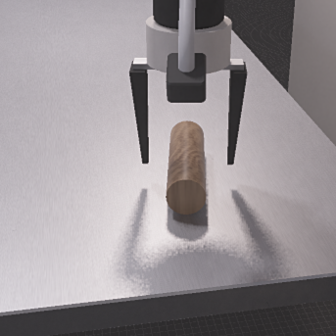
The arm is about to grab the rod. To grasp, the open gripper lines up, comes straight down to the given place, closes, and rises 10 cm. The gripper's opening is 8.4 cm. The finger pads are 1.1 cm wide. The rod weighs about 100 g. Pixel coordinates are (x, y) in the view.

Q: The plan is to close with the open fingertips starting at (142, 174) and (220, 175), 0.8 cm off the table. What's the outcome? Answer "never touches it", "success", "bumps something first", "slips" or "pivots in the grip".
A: success
